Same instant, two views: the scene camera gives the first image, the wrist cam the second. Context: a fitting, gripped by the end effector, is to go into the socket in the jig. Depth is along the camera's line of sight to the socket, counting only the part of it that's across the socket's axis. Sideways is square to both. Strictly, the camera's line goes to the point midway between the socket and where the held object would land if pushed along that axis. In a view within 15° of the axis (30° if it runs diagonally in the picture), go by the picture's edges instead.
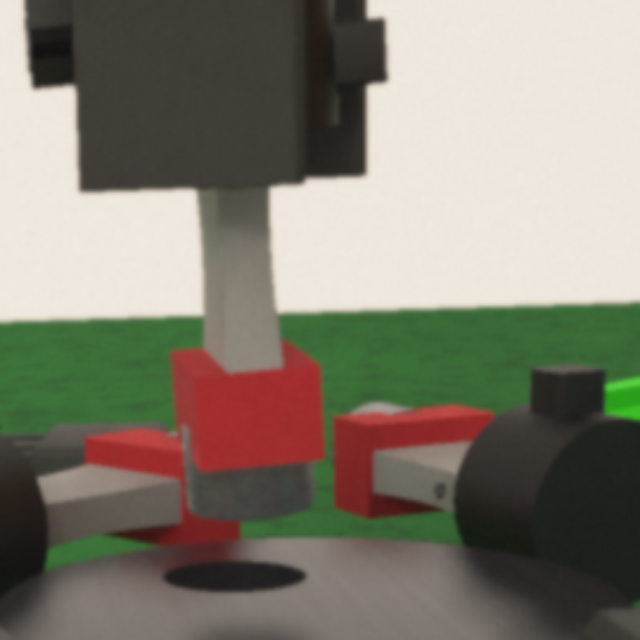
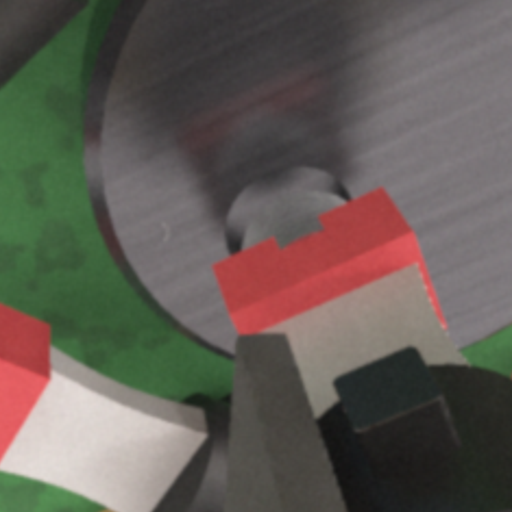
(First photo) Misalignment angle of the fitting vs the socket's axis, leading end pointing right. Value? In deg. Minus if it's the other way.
3
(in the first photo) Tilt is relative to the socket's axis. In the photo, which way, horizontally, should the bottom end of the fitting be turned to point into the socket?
Left
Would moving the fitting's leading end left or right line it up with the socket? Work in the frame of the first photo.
left
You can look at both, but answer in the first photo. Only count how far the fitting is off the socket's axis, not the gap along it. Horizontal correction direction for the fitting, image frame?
left
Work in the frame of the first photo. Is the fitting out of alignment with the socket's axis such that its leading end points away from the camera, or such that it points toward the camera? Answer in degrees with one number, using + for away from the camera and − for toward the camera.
3
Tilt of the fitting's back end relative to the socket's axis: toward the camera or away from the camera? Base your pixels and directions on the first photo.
toward
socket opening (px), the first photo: (234, 576)
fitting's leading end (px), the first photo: (251, 506)
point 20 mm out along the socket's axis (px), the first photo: (231, 392)
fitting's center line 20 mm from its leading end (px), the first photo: (239, 321)
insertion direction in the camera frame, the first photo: [0.04, 0.98, 0.21]
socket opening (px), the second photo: (290, 227)
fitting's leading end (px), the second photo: (300, 243)
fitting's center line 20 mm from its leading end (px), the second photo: (350, 343)
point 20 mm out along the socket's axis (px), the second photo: (325, 313)
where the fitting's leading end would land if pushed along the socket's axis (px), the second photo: (288, 213)
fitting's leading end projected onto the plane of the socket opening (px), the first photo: (252, 576)
